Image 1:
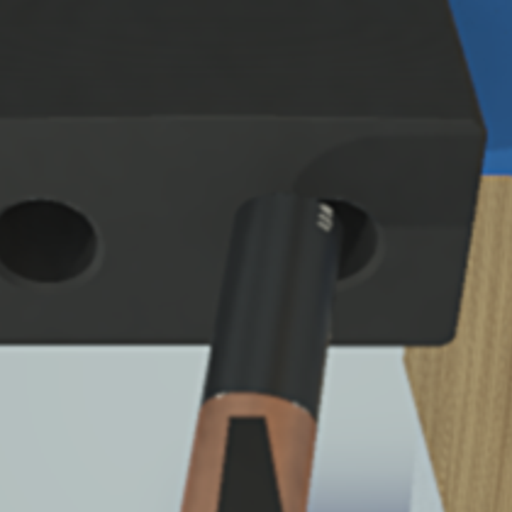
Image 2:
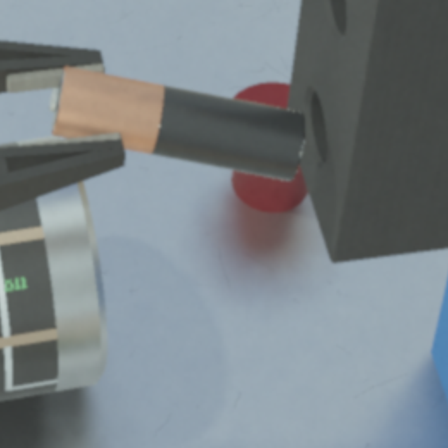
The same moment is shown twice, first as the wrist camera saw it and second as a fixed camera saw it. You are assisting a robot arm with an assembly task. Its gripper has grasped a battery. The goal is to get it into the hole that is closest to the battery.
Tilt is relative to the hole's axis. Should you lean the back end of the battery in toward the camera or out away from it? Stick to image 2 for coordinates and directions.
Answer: toward

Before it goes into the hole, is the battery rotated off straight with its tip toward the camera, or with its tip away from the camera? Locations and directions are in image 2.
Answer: It's rotated with its tip toward the camera.

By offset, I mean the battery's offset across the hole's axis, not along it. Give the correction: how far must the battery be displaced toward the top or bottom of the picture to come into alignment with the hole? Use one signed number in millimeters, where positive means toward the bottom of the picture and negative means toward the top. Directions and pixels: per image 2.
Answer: -4 mm

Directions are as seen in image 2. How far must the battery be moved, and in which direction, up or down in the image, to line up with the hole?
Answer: 4 mm up

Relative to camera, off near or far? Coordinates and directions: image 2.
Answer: Near

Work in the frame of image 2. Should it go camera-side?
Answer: No.

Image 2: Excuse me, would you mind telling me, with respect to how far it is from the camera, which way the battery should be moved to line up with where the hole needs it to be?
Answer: Farther from the camera

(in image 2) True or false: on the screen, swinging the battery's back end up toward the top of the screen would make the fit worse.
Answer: True

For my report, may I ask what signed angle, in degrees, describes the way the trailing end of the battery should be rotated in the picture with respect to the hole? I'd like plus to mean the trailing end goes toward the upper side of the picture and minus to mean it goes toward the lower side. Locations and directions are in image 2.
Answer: -18°

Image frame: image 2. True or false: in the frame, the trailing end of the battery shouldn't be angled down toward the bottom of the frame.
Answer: False
